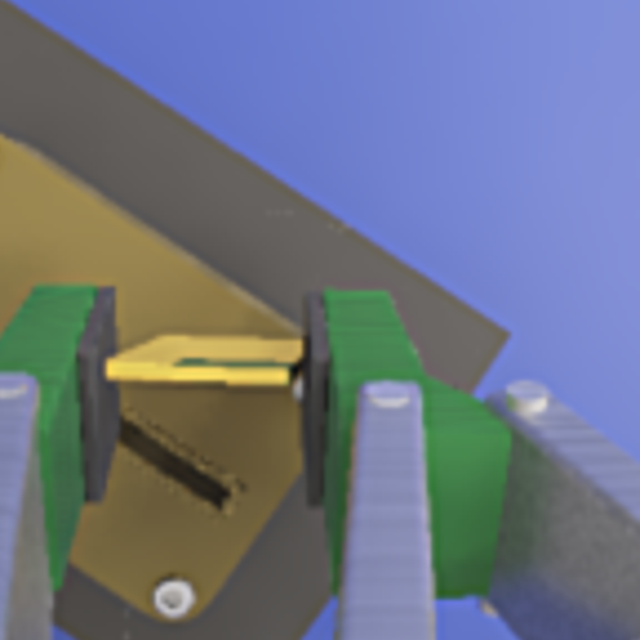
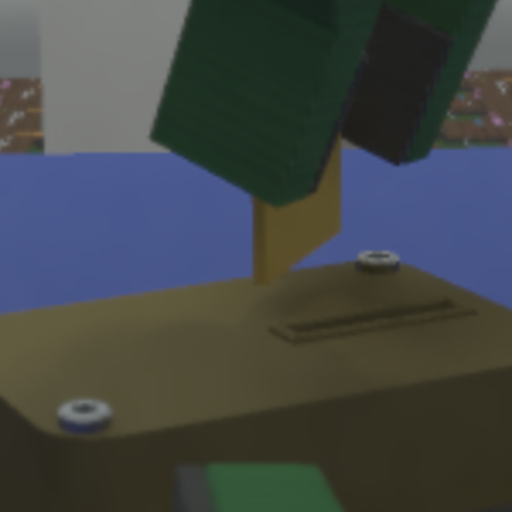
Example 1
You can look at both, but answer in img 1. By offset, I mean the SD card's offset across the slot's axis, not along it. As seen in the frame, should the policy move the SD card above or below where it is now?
Below

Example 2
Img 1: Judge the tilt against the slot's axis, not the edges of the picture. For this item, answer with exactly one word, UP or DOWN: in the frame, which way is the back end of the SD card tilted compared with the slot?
DOWN

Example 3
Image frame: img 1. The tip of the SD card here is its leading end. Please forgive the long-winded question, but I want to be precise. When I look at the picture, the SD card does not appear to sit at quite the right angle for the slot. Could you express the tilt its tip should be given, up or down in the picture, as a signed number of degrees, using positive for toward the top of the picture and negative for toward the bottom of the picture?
-1.8°

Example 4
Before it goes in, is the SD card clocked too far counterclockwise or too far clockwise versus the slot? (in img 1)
counterclockwise

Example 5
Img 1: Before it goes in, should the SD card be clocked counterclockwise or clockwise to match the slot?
clockwise

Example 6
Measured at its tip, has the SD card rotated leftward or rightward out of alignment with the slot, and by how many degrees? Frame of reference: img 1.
Rightward, 5.9°

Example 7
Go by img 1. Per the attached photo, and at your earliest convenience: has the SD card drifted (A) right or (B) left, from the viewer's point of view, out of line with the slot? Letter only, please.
A

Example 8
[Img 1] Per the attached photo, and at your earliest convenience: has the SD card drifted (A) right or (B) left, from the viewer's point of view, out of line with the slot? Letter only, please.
A
